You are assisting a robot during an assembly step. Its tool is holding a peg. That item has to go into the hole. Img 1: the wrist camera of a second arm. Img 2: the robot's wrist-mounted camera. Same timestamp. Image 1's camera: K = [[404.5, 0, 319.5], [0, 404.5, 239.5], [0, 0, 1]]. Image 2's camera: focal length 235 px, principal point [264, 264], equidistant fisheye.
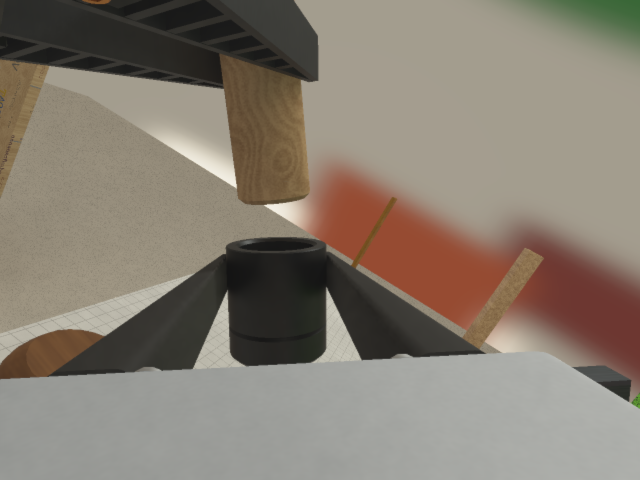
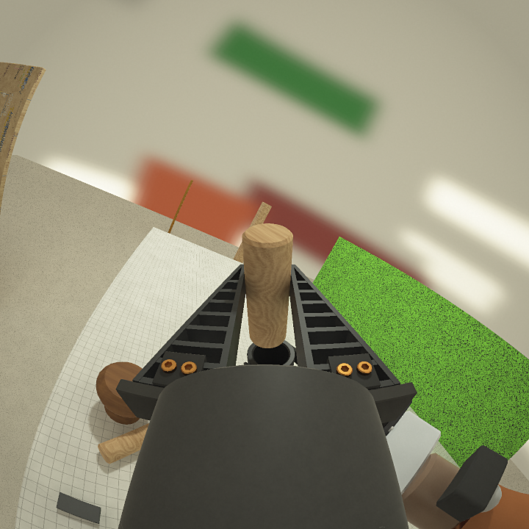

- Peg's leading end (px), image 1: [274, 199]
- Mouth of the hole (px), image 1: [276, 243]
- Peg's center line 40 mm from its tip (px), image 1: [264, 97]
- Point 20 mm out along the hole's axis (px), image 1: [275, 195]
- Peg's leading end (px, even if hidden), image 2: [267, 335]
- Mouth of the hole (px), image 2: [271, 352]
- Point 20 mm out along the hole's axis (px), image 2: [271, 336]
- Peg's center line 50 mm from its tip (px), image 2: [267, 287]
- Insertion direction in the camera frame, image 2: [0.00, 0.90, 0.44]
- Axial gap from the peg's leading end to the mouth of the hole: 1.8 cm
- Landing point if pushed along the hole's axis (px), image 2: [267, 350]
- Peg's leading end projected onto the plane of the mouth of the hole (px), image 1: [275, 242]
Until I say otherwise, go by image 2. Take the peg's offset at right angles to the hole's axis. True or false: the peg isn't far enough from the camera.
False
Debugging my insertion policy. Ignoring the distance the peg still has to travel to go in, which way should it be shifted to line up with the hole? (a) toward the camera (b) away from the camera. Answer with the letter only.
a
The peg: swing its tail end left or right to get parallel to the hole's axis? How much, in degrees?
0°
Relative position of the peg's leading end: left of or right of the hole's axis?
Left
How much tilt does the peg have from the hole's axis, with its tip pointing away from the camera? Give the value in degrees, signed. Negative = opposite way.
+7
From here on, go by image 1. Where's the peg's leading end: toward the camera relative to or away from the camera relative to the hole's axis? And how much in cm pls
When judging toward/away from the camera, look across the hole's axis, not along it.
Away, 0.5 cm
